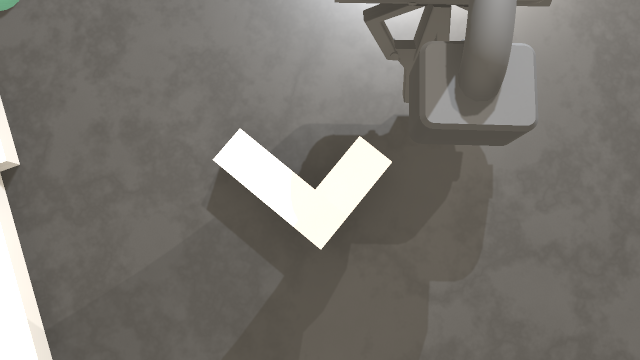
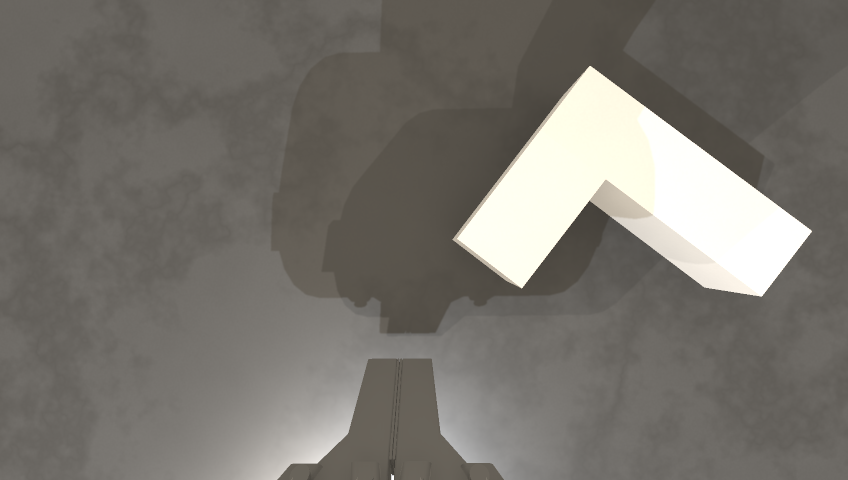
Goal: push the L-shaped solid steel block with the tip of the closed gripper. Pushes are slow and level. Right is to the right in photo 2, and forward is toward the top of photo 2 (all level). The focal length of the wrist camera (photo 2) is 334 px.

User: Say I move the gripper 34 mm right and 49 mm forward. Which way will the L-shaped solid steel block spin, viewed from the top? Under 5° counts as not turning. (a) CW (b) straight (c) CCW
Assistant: a

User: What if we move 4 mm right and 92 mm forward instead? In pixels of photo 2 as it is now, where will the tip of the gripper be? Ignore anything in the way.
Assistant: [412, 89]
